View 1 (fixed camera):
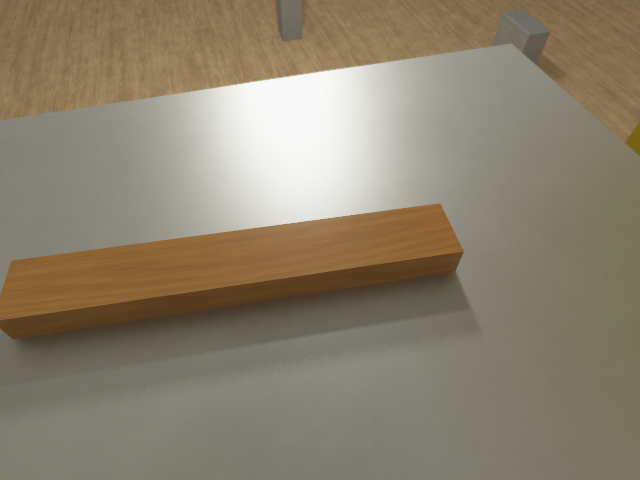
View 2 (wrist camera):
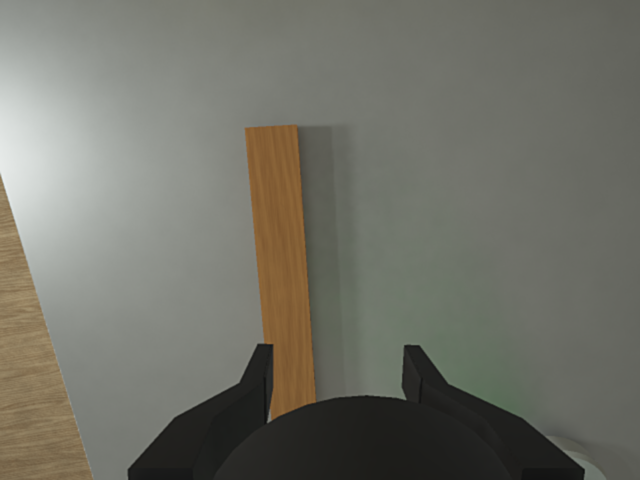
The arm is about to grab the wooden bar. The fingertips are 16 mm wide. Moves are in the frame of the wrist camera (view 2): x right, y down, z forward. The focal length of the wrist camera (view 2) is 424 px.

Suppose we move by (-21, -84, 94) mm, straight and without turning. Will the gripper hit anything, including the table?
No.
